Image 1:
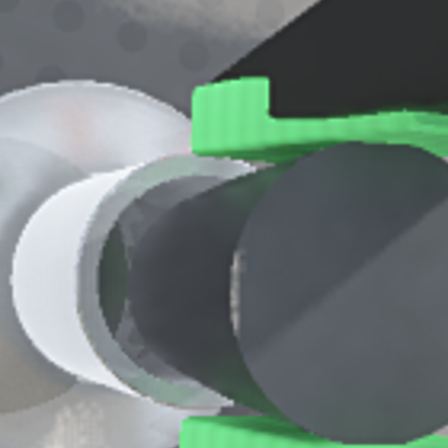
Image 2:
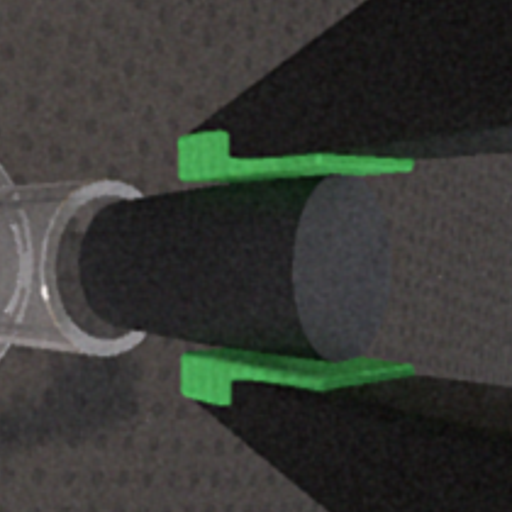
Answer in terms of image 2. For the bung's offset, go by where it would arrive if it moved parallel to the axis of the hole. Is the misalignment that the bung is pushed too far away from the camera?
No

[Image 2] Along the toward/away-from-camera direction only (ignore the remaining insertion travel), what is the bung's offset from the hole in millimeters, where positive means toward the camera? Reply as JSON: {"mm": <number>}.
{"mm": 0.7}

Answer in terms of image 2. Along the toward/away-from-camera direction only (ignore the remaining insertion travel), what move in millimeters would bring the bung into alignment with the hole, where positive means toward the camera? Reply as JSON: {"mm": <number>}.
{"mm": -0.7}
